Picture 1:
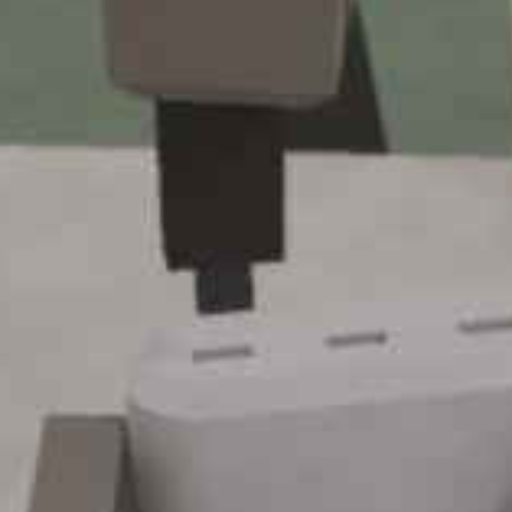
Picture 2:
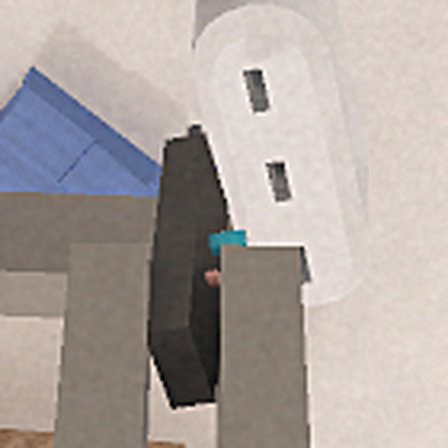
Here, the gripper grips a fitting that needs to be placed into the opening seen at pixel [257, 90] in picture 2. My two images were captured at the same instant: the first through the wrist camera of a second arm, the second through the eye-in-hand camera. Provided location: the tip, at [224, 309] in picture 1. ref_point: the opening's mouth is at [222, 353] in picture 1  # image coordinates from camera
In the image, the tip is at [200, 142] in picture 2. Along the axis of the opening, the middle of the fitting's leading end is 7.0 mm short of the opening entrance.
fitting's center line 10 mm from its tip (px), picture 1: [221, 187]
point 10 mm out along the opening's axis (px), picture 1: [214, 239]
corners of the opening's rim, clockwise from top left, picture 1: [190, 350], [250, 344], [253, 356], [192, 362]
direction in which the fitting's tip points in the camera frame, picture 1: [-0.02, 0.78, 0.63]
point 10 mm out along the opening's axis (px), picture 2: [255, 152]
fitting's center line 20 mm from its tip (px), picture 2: [187, 285]
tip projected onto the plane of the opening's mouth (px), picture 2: [203, 100]
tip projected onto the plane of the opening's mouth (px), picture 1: [229, 389]
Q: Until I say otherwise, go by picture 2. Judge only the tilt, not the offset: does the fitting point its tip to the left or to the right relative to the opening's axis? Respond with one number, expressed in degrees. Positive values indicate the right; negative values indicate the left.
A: 1
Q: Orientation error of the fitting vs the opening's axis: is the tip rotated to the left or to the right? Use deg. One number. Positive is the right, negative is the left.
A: 1
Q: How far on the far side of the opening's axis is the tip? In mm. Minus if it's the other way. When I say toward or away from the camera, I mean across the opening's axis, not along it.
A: 1.3
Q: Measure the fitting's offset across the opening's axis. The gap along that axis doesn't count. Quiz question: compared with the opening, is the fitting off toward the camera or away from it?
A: Away from it
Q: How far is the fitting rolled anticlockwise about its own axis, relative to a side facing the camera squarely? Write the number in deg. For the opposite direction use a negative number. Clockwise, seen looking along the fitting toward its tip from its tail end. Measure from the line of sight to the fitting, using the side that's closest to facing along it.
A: 19
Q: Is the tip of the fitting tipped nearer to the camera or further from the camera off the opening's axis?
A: nearer
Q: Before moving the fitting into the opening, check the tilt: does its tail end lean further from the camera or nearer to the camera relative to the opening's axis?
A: further
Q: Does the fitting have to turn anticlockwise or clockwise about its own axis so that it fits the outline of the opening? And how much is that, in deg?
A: 2° clockwise
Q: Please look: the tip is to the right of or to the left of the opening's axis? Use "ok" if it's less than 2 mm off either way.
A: left
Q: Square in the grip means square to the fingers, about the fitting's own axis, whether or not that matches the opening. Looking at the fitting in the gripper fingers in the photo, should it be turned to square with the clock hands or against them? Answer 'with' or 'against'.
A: with
